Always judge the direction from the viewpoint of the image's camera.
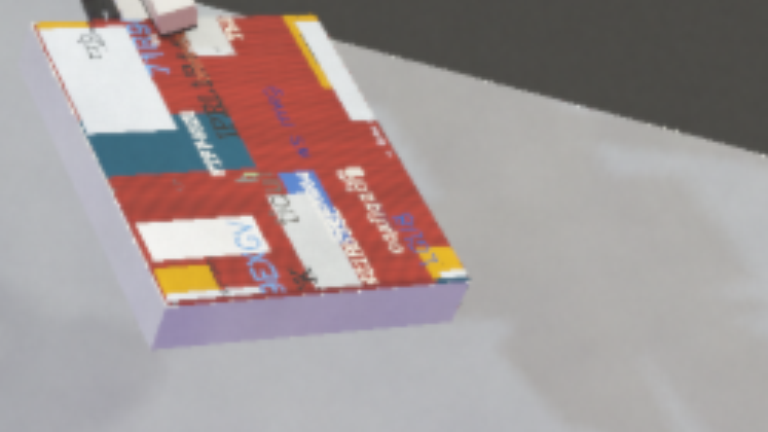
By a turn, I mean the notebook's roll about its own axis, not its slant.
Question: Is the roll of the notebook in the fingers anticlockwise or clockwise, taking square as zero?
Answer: Clockwise
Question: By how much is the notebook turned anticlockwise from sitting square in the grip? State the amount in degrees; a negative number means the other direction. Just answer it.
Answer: -19.6
